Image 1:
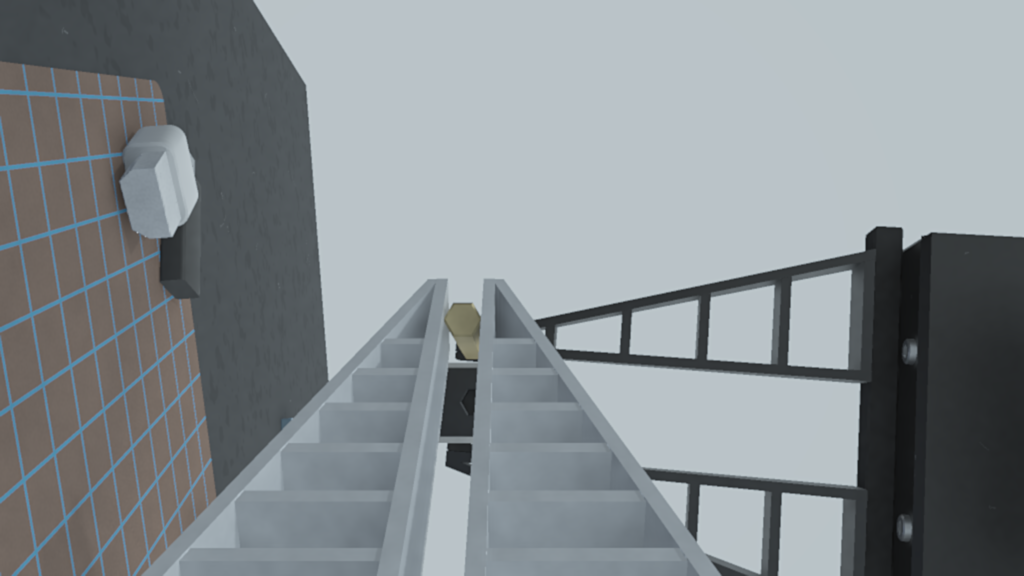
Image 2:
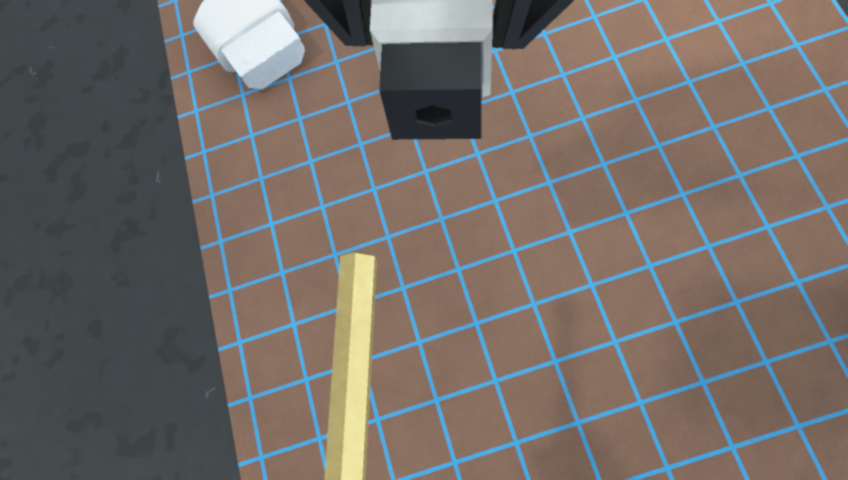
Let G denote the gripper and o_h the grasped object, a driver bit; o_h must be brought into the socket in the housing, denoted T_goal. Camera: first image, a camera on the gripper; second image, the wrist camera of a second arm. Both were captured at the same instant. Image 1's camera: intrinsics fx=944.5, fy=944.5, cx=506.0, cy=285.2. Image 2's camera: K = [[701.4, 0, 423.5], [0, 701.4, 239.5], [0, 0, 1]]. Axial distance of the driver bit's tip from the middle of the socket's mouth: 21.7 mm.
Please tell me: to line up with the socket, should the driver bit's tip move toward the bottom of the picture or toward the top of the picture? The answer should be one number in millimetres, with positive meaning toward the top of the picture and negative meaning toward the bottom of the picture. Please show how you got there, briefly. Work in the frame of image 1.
Tip at (474, 346), socket at (475, 401)
Gap along the axis ≈ 21.7 mm
Pushed straight in, it lands at (477, 354)
Its miss has a component of 47.5 px toward the top of the picture
Scale that way ≈ 4.89 px/mm
Offset = 47.5 / 4.89 = 9.7 mm
Answer: -9.7
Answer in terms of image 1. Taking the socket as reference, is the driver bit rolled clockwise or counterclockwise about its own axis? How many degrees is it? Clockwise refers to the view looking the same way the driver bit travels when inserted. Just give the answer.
0°
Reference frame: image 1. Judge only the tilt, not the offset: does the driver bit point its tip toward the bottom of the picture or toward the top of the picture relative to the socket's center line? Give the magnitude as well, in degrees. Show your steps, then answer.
Tip at (474, 346)
30 mm back along its center line: (467, 331)
If it were straight, that would be at (467, 332)
The difference has a component of 0.9 px toward the top of the picture
At about 6.58 px/mm, that's 0.9 / 6.58 = 0.1 mm
Its back end leans asin(0.1 / 30) = 0° that way
Answer: 0°
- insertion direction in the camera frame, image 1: [0.00, 0.14, 0.99]
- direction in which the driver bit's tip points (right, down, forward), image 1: [0.00, 0.14, 0.99]
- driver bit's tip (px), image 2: (359, 256)
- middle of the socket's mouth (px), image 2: (433, 116)
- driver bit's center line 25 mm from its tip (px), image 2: (347, 447)
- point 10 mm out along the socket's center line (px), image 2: (431, 179)
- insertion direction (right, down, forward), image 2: [0.03, -0.95, 0.32]
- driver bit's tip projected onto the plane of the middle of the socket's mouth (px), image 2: (367, 115)
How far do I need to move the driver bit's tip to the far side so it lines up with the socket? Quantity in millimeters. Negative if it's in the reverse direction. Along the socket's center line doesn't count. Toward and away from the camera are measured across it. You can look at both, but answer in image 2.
-0.8
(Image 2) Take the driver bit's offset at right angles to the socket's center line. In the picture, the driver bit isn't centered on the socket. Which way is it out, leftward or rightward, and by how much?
Leftward, 9.7 mm
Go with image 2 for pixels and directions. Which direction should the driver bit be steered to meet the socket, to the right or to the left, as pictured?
It should be steered to the right.
